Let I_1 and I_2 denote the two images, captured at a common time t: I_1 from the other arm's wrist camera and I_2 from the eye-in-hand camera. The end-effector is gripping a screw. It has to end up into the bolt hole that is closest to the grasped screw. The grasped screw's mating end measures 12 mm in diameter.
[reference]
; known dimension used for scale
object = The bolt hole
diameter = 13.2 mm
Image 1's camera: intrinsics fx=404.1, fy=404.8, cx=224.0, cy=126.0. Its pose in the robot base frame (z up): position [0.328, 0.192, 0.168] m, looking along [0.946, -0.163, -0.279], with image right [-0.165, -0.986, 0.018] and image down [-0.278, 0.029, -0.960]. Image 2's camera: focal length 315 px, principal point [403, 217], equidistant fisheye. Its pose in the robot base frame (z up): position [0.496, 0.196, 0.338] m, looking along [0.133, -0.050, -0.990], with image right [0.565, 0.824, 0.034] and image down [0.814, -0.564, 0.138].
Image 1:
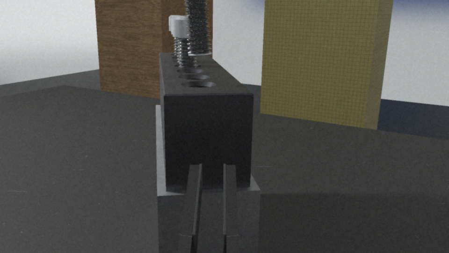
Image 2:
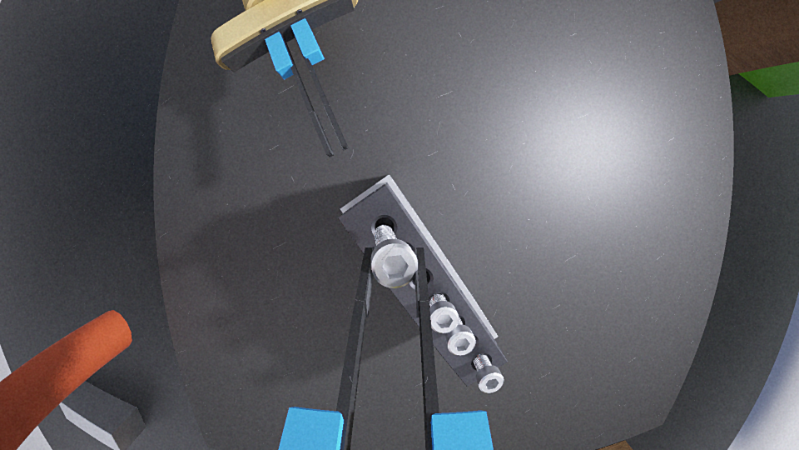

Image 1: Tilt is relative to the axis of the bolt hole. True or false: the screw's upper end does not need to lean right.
false
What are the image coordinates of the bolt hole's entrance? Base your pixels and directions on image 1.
[198, 84]
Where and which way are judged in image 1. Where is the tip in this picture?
[200, 55]
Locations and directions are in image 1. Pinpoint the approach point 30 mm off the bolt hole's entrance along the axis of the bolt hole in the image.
[198, 20]
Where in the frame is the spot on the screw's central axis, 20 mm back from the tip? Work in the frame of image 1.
[196, 11]
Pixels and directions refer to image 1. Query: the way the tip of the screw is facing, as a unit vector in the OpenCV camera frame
[0.07, 0.97, 0.25]
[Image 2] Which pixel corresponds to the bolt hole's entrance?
[384, 227]
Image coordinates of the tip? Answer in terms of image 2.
[383, 234]
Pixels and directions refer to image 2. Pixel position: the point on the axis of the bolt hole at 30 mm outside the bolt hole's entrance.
[382, 236]
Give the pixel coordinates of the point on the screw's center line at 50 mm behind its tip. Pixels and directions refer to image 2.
[390, 253]
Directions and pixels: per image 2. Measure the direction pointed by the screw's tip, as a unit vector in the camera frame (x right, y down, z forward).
[-0.12, -0.13, 0.98]
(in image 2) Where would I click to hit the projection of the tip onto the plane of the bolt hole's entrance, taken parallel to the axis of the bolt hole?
[384, 230]
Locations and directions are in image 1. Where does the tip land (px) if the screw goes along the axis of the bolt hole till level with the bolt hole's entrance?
[200, 83]
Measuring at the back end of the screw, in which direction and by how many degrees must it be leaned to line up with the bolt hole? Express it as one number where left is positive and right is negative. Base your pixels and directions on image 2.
+5°
